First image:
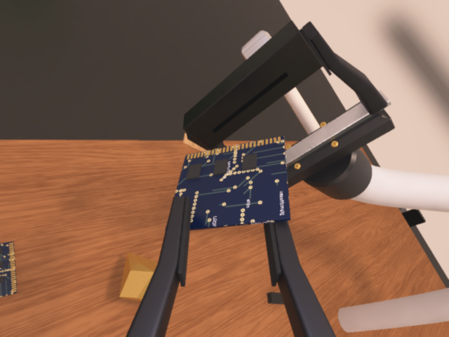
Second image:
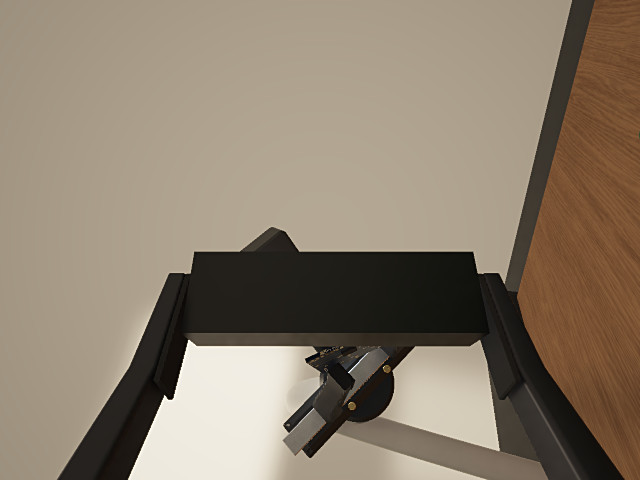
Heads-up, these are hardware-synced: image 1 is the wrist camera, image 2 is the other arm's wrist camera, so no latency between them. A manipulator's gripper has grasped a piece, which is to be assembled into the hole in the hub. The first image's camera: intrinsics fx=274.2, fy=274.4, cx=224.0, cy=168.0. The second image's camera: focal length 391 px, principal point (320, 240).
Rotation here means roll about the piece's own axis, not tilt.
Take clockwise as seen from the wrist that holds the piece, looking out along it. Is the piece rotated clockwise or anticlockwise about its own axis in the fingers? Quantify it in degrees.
Anticlockwise, 20.9°
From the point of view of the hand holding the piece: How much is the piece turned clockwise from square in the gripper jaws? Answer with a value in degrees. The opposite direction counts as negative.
-20.9
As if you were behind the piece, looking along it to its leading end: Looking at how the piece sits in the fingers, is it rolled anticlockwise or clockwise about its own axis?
Anticlockwise
